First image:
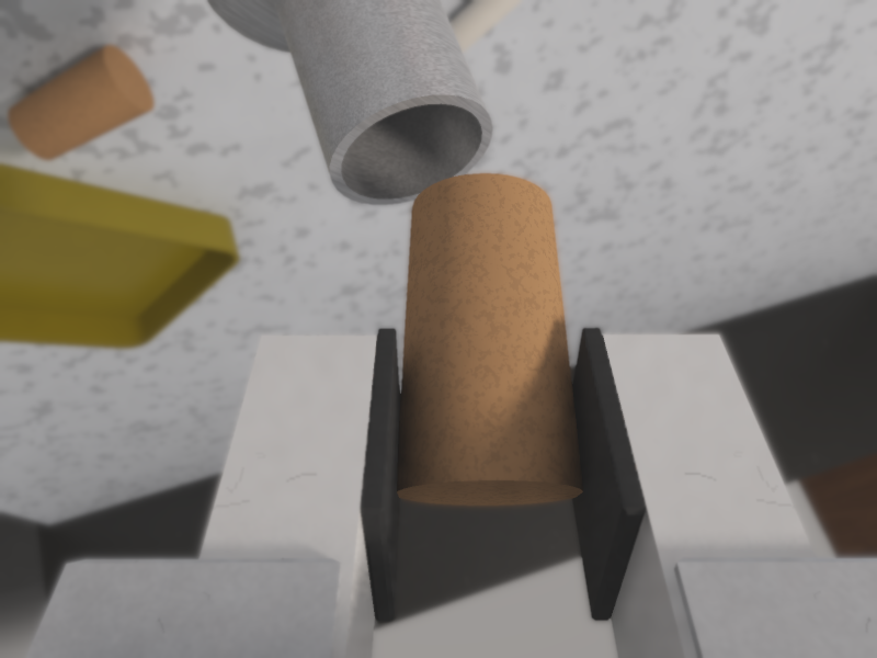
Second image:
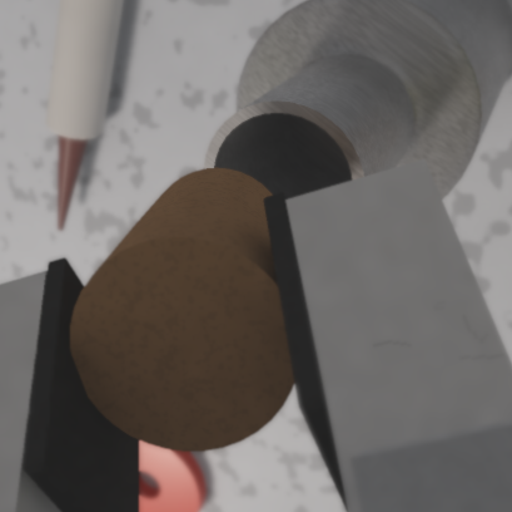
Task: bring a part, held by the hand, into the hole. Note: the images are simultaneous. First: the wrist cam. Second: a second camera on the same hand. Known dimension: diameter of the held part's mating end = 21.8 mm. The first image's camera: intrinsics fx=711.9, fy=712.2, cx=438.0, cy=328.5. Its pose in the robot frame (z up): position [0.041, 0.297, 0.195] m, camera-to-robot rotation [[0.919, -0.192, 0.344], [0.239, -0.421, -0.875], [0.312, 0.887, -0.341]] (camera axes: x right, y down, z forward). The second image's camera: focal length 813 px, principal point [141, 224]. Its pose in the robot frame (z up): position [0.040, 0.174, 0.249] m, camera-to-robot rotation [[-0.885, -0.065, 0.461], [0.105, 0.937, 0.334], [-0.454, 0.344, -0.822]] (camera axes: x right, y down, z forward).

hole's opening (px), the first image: [412, 155]
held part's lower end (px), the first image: [481, 211]
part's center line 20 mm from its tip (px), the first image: [484, 342]
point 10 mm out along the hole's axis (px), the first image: [433, 209]
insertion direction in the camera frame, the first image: [-0.31, -0.89, 0.34]
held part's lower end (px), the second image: [217, 235]
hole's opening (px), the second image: [280, 183]
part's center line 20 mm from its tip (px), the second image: [202, 281]
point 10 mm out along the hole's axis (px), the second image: [258, 204]
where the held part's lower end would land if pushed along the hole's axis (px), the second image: [249, 204]
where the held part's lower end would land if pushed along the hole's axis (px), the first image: [450, 135]
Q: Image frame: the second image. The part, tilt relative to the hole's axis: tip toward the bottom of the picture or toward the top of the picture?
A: down
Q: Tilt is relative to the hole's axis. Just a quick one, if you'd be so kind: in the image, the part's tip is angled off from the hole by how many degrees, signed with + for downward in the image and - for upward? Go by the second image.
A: +7°
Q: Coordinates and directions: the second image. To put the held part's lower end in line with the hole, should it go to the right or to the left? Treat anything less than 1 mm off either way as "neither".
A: right
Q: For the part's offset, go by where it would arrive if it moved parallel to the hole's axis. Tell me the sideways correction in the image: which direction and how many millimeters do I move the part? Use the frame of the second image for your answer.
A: Right, 4.8 mm
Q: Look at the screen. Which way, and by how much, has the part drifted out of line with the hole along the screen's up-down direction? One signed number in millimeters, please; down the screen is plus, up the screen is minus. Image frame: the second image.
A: +4.4 mm
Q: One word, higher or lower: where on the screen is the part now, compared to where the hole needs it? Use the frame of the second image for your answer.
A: lower
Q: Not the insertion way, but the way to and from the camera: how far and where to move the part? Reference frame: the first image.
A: 1.0 mm farther from the camera
